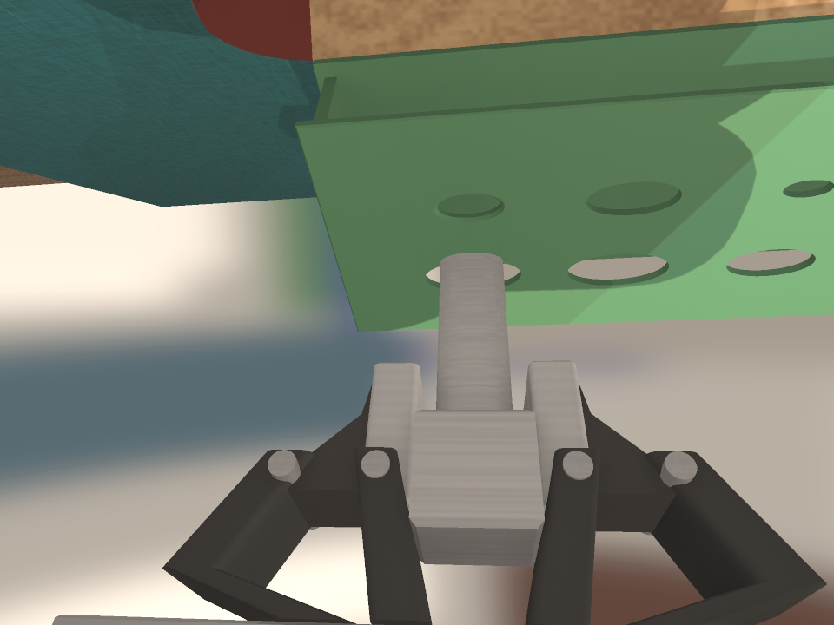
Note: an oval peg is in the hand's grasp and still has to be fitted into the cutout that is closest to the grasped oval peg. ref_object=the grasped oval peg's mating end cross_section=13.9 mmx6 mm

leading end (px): (471, 260)
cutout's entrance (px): (469, 208)
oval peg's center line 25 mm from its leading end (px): (473, 351)
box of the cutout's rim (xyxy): [437, 196, 500, 219]
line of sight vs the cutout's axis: 40.9°
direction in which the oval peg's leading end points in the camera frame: [0.05, -0.77, 0.64]
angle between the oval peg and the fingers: 0.0°
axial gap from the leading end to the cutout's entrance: 12.7 mm
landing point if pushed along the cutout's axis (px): (470, 222)
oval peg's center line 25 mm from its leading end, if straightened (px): (474, 352)
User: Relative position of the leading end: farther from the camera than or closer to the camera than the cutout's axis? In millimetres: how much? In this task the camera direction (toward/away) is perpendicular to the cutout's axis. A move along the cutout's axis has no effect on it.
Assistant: 4.2 mm farther
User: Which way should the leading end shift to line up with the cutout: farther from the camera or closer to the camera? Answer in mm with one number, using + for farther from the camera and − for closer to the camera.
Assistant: -4.2
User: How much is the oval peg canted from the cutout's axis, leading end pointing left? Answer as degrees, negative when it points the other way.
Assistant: -0.4
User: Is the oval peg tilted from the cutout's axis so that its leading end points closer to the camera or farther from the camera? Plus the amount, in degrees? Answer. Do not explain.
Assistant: 0.7° farther
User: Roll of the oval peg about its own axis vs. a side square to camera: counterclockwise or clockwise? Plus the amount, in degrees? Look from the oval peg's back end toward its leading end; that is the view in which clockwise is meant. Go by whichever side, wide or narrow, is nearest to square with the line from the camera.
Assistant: 0.0°
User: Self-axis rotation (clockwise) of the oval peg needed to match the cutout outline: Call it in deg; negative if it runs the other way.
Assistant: -1.4
